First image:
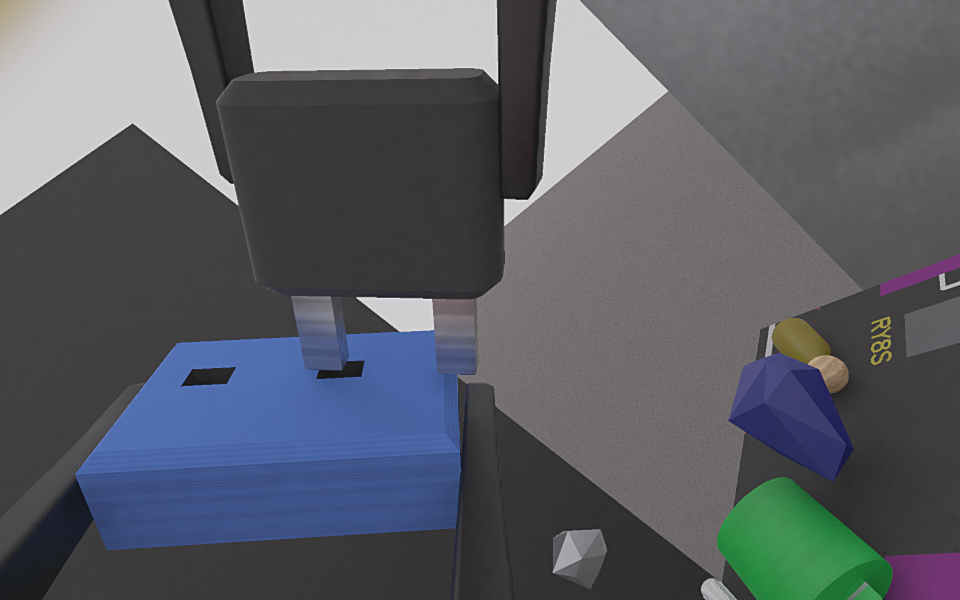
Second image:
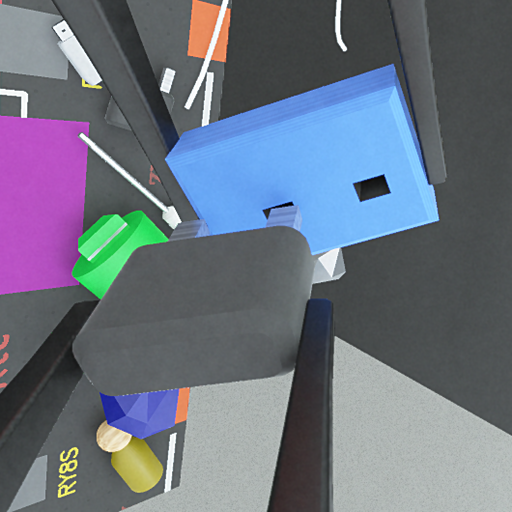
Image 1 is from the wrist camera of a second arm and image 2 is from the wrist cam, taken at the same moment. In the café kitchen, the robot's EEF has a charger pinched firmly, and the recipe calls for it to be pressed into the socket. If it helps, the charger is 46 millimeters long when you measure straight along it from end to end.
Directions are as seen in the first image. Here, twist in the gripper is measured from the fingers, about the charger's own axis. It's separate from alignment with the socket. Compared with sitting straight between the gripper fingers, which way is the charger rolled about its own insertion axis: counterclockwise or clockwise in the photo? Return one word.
counterclockwise
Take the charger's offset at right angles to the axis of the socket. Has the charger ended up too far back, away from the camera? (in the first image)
No
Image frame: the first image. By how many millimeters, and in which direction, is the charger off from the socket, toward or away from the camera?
6.9 mm toward the camera
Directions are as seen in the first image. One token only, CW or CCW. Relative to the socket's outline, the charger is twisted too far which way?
CW
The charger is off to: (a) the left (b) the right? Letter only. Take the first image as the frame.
b
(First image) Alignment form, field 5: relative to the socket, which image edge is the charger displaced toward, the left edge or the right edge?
Right edge
